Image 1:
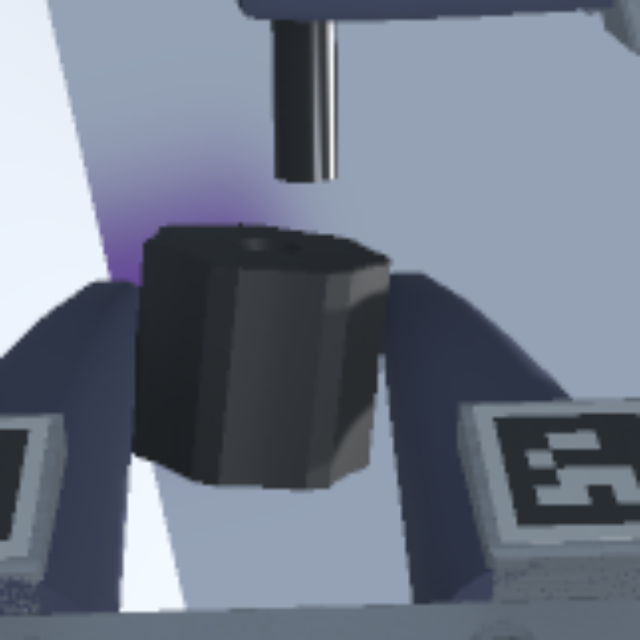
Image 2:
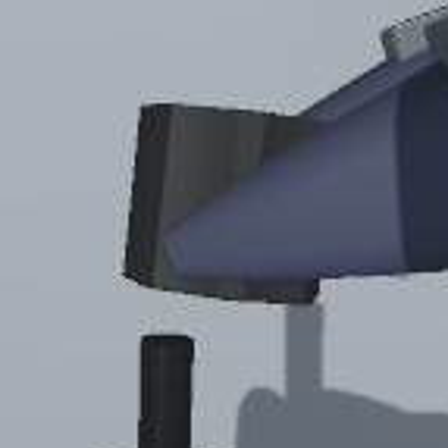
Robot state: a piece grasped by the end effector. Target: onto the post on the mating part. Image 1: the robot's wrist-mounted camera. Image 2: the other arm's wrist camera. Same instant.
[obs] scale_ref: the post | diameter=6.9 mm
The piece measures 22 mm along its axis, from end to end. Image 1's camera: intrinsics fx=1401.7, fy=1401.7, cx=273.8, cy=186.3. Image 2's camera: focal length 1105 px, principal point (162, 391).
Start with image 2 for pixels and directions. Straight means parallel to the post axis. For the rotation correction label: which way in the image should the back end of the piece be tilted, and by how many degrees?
Left, 5°
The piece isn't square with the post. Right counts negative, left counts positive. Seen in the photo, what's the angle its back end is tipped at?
-5°
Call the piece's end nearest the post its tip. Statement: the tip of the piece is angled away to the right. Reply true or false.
false
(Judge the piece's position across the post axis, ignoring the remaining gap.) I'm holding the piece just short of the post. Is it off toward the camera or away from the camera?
It's off away from the camera.
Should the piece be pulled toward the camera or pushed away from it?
pulled
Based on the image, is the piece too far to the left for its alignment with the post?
No
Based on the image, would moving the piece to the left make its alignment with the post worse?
No
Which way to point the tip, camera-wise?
Away from the camera.
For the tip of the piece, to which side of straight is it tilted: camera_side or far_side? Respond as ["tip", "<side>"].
["tip", "camera_side"]
